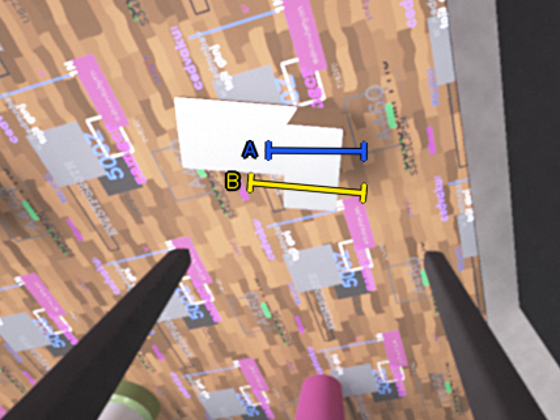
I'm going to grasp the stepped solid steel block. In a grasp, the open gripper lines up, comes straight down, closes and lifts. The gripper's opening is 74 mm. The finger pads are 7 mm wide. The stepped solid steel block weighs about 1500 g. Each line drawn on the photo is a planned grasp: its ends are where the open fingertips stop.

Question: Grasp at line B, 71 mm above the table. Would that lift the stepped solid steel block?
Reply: No
